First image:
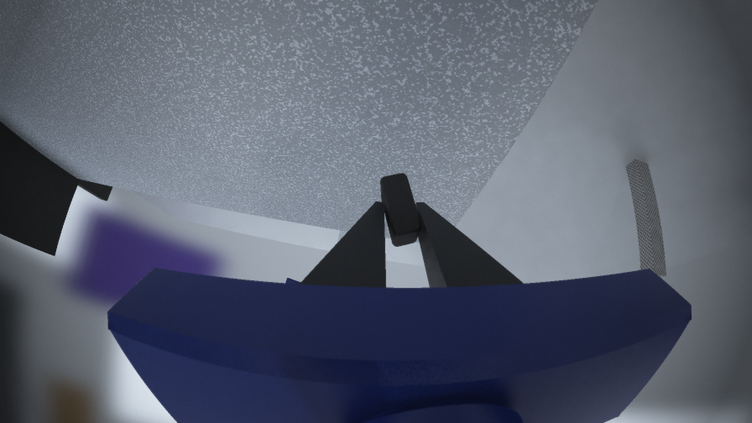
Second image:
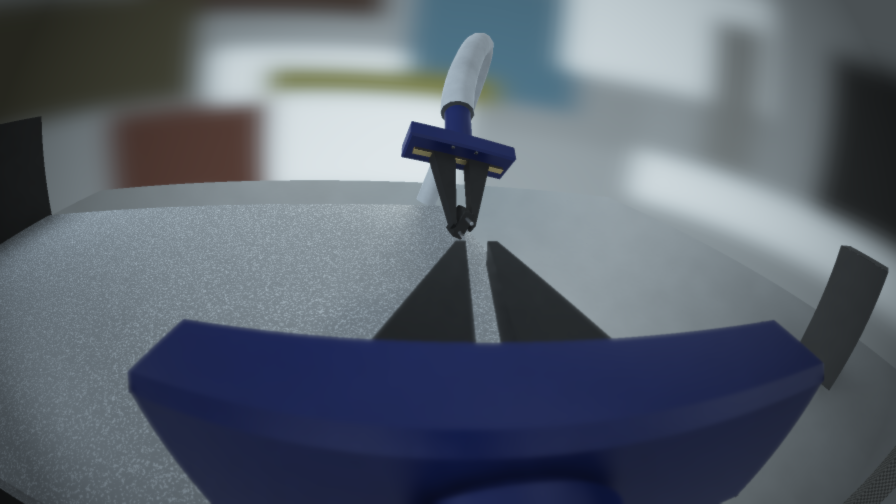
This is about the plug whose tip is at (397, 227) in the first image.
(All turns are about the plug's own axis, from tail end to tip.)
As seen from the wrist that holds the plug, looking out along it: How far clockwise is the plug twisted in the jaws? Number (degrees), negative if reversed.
-13.6
